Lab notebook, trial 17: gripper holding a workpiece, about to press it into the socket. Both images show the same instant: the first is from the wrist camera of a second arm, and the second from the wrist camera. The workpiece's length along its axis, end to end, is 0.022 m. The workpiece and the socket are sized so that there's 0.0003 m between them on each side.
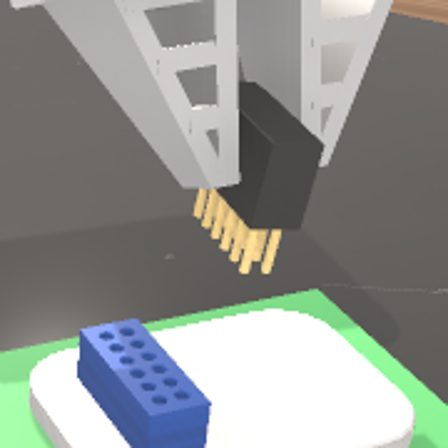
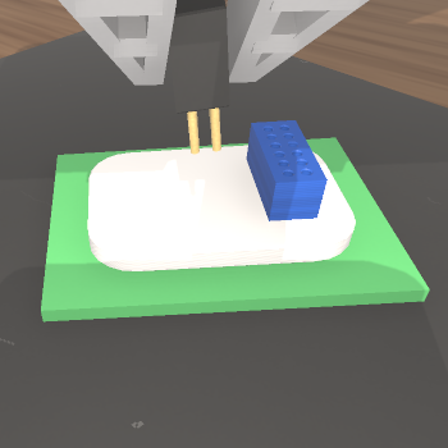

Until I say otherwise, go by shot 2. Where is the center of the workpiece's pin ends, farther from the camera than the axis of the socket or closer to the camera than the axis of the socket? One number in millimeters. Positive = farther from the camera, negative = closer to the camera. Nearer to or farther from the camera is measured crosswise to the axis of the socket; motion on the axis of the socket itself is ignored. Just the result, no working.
-14.5
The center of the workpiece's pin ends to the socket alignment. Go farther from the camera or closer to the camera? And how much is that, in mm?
14.5 mm farther
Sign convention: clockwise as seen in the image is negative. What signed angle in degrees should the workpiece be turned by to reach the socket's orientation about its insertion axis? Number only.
6
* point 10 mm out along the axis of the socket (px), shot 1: (148, 306)
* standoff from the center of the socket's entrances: 11.7 mm
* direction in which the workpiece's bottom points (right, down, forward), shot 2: [0.19, 0.69, 0.70]
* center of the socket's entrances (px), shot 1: (143, 364)
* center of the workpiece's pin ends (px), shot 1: (230, 242)
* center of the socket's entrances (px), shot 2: (286, 149)
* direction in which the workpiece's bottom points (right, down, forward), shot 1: [-0.14, 0.85, 0.51]
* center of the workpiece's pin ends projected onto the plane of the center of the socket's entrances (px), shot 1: (221, 307)
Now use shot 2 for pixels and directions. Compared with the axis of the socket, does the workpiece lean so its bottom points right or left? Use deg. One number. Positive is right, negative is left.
7
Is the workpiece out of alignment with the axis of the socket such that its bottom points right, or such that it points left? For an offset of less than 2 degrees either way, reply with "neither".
right
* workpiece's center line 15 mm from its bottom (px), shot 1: (254, 152)
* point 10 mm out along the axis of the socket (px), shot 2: (295, 101)
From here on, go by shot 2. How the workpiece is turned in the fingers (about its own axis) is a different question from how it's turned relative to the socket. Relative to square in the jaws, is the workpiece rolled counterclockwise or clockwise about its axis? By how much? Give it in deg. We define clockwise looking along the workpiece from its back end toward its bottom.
6 degrees clockwise
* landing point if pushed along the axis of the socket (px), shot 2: (200, 182)
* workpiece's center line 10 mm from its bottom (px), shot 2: (199, 67)
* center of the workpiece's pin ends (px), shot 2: (204, 125)
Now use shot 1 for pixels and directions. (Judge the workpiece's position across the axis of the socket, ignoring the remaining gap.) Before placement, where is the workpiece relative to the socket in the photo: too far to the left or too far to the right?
It's too far to the right.
